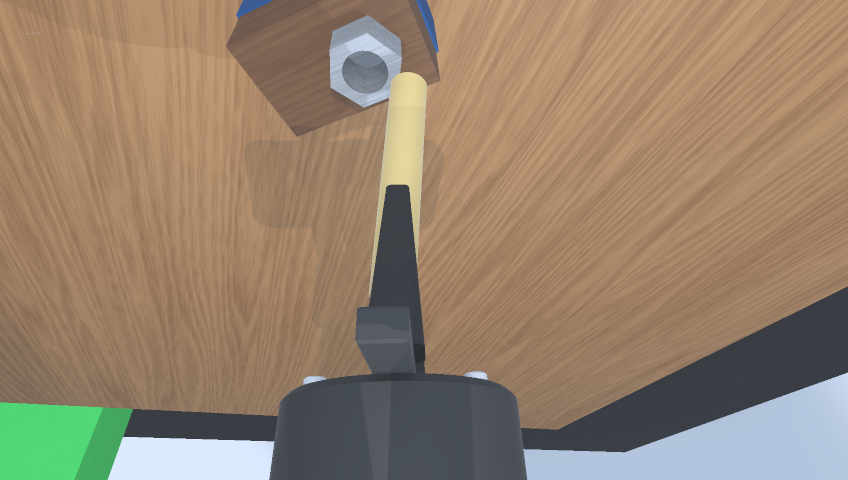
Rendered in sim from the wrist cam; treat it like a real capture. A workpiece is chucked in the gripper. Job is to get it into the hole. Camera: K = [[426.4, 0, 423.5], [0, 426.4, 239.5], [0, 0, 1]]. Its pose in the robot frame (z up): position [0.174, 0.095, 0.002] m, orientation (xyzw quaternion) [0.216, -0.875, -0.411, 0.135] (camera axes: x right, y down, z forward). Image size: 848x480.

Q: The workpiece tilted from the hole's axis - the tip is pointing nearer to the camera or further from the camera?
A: Nearer
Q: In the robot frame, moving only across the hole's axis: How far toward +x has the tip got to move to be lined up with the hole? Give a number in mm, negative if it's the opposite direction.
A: 14.1
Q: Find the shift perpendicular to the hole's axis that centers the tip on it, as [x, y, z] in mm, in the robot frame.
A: [14.1, 7.2, 0.0]
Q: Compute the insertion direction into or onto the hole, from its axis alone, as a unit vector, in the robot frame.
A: [0.00, 0.00, -1.00]
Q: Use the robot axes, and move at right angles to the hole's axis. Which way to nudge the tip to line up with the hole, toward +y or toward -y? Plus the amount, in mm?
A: 7.2 mm +y
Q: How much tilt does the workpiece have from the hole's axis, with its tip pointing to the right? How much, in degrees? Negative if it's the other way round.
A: 5
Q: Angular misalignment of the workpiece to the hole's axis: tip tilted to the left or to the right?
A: Right
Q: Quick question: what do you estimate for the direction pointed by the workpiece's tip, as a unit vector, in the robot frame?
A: [0.02, -0.25, -0.97]
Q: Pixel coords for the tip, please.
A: [408, 86]
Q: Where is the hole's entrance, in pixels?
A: [365, 73]
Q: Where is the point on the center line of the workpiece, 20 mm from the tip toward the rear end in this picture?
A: [405, 130]
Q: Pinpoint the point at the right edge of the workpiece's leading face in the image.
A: [426, 88]
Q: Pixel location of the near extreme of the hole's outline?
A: [364, 50]
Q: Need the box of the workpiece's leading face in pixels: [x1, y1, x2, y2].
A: [390, 72, 426, 99]
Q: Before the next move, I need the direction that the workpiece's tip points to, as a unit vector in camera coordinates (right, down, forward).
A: [0.04, -0.90, 0.43]
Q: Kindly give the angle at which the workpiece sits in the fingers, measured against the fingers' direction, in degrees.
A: 6
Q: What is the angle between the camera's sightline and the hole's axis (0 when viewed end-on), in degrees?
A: 30
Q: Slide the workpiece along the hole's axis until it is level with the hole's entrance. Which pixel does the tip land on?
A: [407, 73]
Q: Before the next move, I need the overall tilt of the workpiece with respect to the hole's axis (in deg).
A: 14
